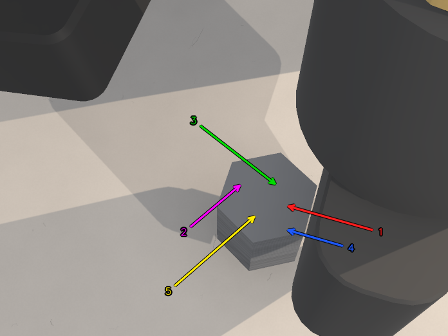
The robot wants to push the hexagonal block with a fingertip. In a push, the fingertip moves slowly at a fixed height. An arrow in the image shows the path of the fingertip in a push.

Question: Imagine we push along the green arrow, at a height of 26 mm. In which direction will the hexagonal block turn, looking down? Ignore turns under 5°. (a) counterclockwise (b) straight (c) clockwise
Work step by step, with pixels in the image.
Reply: The push goes from (200, 126) to (274, 183).
In the image, it goes mostly right.
The center of mass is at (264, 213). Projected to the push's height, it's at (265, 208).
The push's line passes above the center of mass.
Pushing right, above the center of mass, turns it clockwise.
Answer: c
